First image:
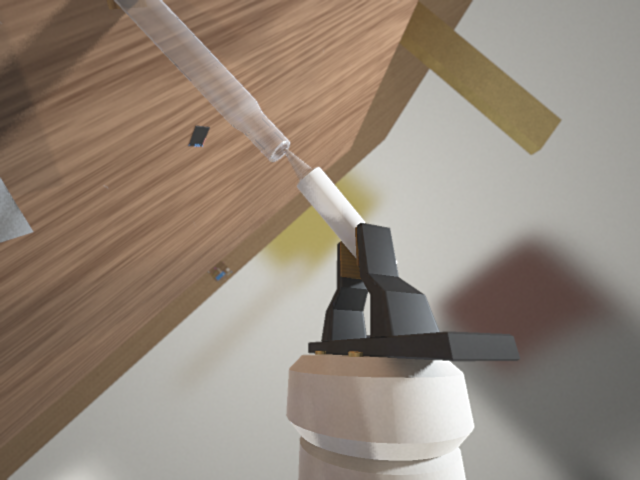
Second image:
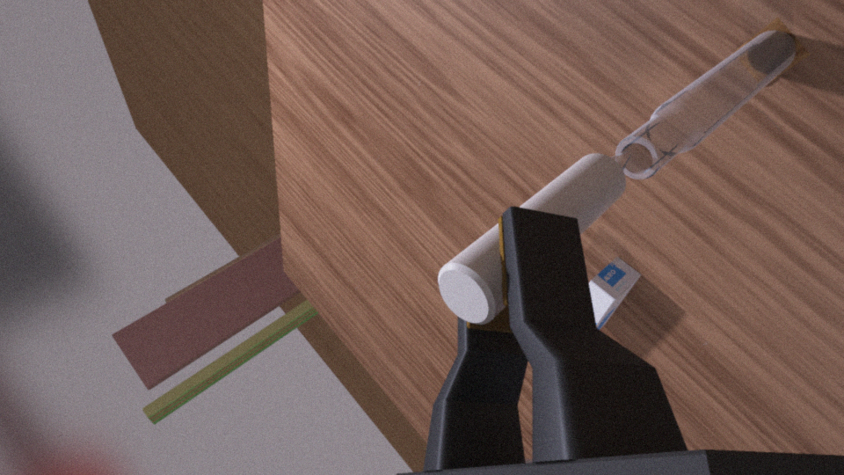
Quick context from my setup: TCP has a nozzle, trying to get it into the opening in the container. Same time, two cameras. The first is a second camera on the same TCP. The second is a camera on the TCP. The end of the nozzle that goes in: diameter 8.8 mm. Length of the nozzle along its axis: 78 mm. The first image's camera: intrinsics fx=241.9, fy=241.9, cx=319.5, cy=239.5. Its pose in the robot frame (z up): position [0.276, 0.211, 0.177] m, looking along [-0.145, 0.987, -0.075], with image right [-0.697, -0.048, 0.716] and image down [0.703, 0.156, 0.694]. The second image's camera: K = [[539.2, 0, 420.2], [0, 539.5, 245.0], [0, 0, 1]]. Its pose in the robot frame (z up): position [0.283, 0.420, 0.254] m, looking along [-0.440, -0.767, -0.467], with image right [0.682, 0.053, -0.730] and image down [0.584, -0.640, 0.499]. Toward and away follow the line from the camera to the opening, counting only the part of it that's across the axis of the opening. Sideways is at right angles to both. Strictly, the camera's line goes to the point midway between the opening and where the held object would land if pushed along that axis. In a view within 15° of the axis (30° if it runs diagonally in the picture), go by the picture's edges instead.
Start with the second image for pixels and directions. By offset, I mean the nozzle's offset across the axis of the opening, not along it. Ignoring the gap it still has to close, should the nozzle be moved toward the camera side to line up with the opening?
Yes
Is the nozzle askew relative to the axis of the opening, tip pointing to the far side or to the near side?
far side
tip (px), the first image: x=284, y=149
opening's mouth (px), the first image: x=280, y=152
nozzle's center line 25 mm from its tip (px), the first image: x=317, y=188
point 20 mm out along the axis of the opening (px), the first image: x=308, y=182
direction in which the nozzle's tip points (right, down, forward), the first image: [-0.64, -0.77, -0.03]
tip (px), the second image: x=628, y=154
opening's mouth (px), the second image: x=636, y=158
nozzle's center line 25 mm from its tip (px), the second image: x=587, y=189
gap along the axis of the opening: 0.02 cm
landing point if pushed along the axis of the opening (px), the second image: x=628, y=153
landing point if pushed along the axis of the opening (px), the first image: x=284, y=148
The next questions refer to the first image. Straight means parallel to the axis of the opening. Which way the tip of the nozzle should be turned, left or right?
It should be turned to the left.
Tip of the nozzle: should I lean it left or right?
Left.
